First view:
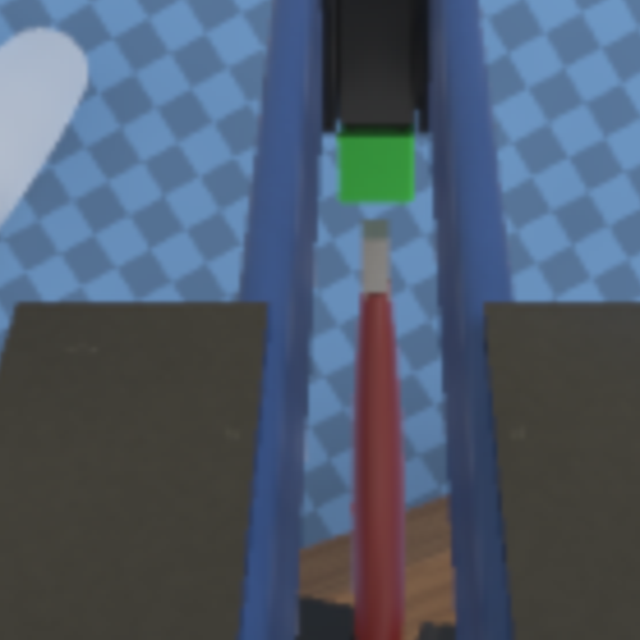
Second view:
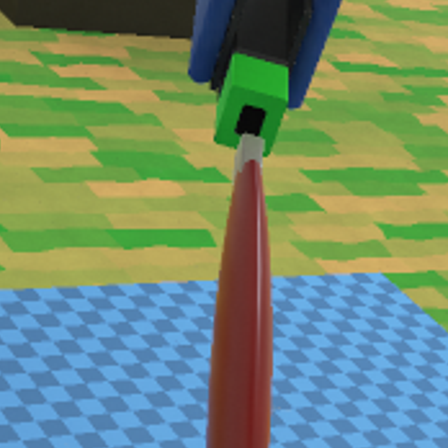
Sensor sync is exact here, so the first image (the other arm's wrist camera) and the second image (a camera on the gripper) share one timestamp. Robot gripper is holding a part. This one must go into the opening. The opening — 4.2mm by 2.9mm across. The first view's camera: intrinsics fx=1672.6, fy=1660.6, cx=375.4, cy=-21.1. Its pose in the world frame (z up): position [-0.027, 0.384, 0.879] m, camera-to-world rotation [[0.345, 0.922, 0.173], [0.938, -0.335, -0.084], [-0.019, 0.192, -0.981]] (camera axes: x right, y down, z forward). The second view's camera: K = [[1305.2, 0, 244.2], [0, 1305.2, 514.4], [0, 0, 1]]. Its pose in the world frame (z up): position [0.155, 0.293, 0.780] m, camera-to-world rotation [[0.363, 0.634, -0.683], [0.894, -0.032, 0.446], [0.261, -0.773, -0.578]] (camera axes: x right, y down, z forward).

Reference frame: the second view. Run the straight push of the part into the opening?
Yes. It's lined up and straight, so slide it straight in.
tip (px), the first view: [375, 228]
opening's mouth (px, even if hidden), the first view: [375, 179]
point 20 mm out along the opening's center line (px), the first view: [375, 350]
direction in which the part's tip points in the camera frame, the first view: [-0.01, -0.91, -0.41]
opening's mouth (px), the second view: [250, 122]
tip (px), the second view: [248, 148]
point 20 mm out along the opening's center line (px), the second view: [245, 226]
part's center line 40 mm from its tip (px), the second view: [239, 389]
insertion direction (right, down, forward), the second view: [0.03, -0.77, 0.64]
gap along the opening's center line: 6 mm
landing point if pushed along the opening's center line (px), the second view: [250, 121]
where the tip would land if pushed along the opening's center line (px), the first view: [375, 179]
